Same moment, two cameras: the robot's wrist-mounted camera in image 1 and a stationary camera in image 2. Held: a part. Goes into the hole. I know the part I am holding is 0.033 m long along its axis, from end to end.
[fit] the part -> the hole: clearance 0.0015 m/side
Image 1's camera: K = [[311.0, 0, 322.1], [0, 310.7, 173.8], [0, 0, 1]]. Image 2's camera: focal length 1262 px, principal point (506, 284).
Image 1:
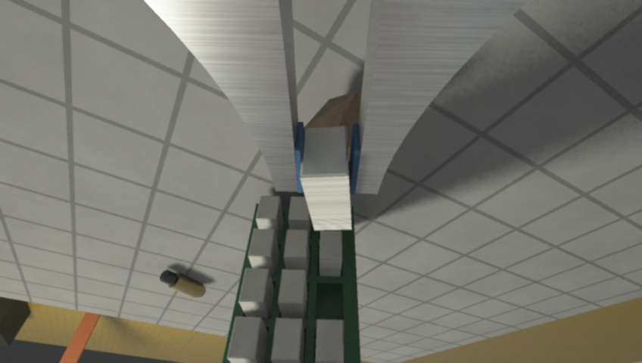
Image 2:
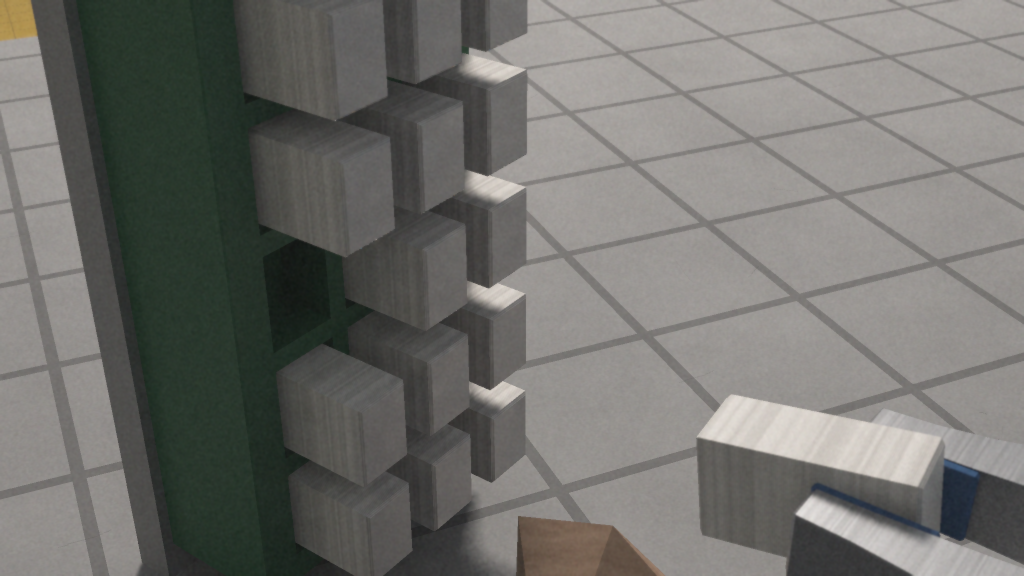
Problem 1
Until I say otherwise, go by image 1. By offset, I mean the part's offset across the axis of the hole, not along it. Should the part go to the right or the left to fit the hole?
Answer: It should go to the right.
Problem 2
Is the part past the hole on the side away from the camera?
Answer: Yes
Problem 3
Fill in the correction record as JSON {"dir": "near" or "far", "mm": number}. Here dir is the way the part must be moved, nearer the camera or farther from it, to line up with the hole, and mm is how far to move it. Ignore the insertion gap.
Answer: {"dir": "near", "mm": 0.7}
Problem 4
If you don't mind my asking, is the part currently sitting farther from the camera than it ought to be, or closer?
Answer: farther
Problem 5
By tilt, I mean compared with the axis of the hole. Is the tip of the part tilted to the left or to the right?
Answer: The tip is tilted to the right.
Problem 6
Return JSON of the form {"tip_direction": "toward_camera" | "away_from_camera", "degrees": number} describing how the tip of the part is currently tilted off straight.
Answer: {"tip_direction": "away_from_camera", "degrees": 7}
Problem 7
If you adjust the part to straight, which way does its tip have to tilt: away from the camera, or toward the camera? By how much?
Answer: Toward the camera, 7 degrees
